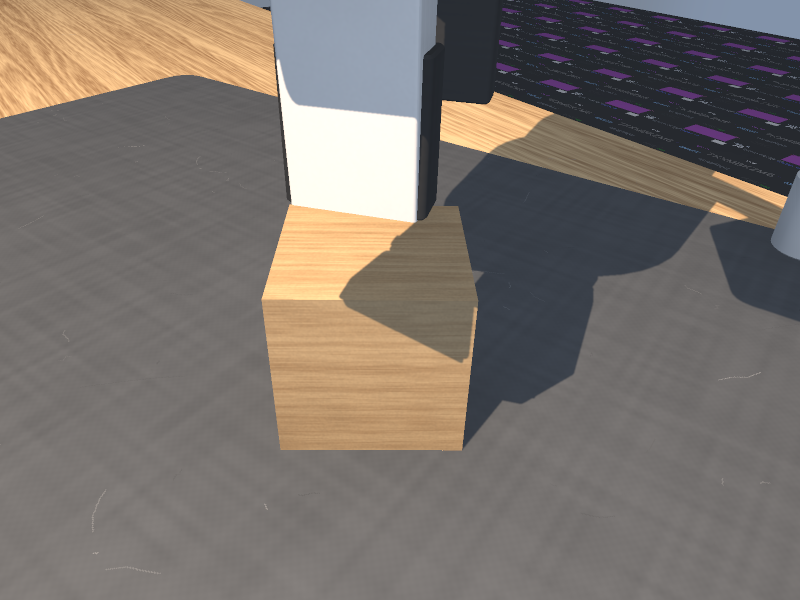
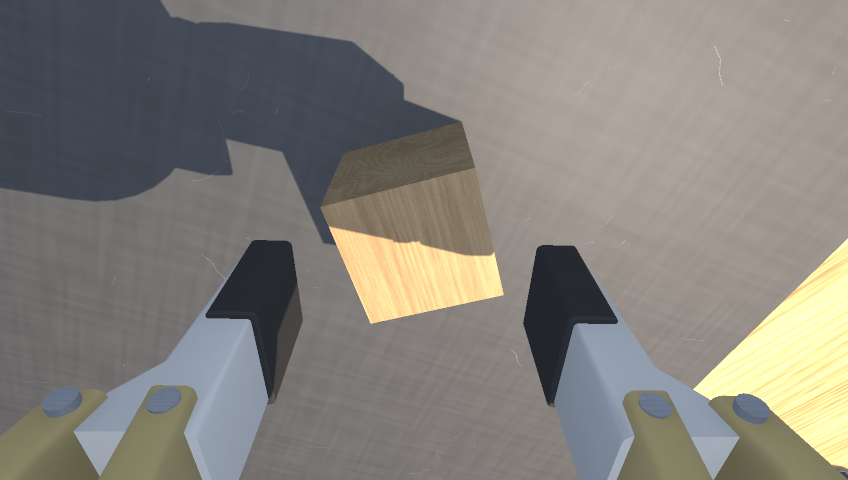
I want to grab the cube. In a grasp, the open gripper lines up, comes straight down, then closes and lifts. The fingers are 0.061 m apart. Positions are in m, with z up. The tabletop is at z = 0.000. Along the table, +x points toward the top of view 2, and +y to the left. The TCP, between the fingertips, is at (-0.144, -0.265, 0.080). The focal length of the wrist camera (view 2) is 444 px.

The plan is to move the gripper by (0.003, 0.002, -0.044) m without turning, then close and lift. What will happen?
It's held firmly, and lifts cleanly.

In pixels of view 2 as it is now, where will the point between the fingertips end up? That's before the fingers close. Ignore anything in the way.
(409, 202)

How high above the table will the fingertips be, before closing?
0.036 m
